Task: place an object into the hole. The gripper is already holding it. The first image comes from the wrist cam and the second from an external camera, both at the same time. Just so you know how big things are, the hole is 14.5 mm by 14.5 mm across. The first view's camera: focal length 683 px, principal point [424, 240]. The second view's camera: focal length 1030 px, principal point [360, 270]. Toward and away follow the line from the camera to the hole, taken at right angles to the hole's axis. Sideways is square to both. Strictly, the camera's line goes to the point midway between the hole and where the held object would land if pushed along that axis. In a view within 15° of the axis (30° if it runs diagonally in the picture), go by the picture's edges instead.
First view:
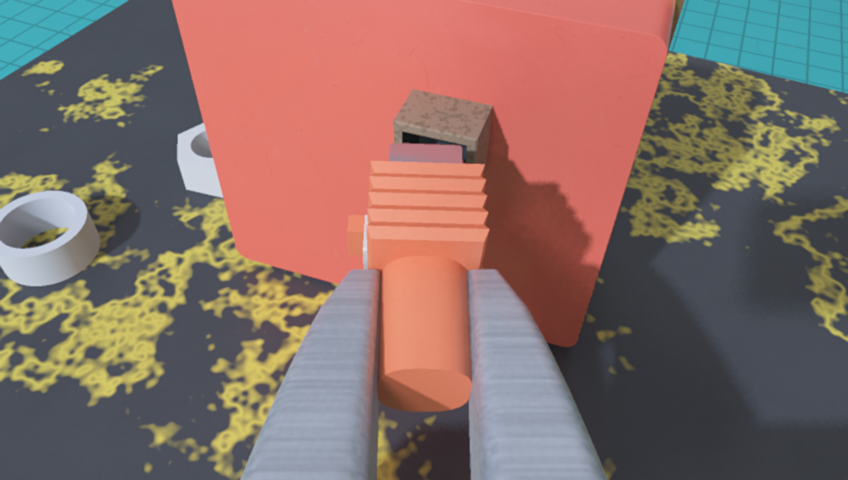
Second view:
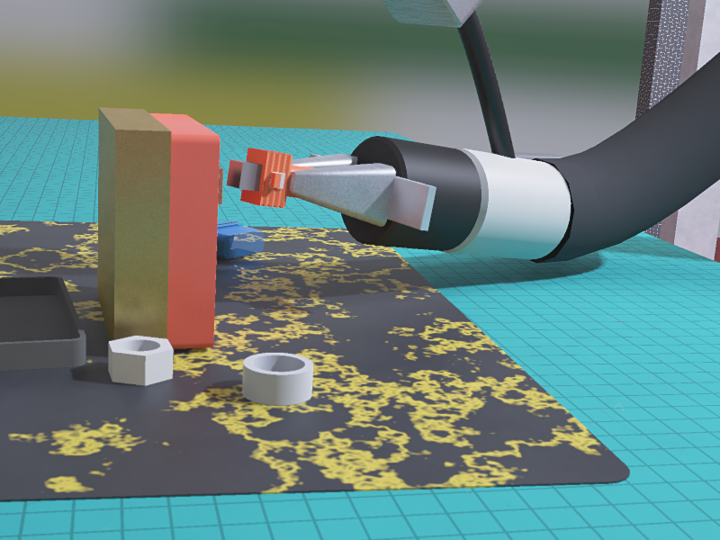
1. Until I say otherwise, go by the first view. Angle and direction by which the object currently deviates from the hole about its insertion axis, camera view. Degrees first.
3° clockwise
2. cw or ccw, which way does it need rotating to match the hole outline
ccw
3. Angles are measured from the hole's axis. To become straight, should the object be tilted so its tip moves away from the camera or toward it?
It should be tilted so its tip moves away from the camera.
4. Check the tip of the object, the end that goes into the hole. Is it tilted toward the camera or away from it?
Toward the camera
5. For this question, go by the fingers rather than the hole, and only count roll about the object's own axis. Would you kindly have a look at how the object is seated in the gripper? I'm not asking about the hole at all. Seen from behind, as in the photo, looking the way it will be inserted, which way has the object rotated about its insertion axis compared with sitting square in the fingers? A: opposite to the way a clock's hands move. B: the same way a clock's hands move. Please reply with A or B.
B
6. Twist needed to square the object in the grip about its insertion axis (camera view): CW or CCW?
CCW
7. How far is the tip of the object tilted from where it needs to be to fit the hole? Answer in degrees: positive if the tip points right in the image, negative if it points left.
-20°
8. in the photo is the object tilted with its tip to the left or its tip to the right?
left
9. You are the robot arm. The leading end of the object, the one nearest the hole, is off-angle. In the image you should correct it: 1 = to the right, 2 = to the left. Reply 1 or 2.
1
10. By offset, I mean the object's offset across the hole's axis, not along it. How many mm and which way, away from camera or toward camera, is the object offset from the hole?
5.2 mm toward the camera.
